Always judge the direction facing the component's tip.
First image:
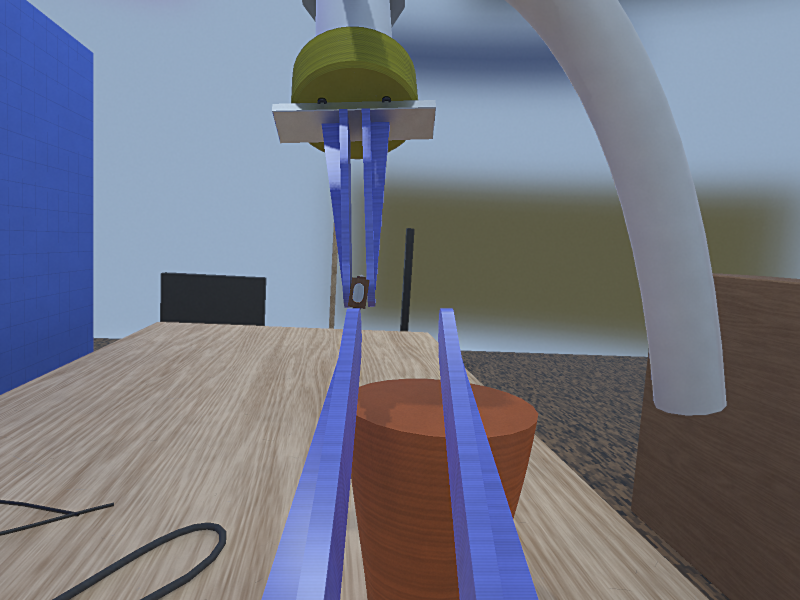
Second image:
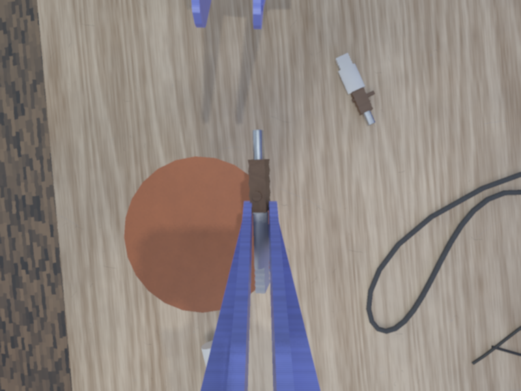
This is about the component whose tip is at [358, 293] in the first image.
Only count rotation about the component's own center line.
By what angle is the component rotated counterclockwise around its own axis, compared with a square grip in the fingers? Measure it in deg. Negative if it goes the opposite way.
-11
